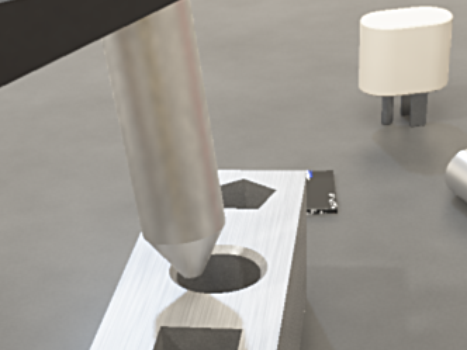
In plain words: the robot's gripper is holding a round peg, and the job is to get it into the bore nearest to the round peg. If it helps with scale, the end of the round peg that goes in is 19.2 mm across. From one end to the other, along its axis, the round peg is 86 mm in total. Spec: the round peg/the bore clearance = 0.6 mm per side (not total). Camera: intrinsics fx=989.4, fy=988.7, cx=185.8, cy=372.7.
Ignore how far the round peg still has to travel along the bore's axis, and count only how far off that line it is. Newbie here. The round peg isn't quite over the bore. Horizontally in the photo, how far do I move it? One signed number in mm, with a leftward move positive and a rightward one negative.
-6 mm
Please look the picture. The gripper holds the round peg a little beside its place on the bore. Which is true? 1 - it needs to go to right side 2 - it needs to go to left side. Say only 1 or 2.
1
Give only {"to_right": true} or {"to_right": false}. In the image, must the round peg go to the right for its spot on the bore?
{"to_right": true}
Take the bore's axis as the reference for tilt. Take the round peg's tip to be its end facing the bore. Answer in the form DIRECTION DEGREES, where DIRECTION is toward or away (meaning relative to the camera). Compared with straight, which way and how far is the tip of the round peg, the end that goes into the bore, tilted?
toward 6
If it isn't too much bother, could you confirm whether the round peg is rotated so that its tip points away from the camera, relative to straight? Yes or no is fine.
No
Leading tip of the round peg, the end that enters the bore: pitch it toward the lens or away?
Away
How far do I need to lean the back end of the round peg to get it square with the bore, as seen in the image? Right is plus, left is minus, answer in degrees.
6°
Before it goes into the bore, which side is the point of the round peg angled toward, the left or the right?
It's angled toward the right.
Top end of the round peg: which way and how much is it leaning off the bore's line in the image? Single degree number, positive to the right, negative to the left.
-6°
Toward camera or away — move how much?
7 mm away from the camera.
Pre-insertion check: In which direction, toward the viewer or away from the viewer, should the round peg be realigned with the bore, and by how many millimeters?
Away from the viewer, 7 mm
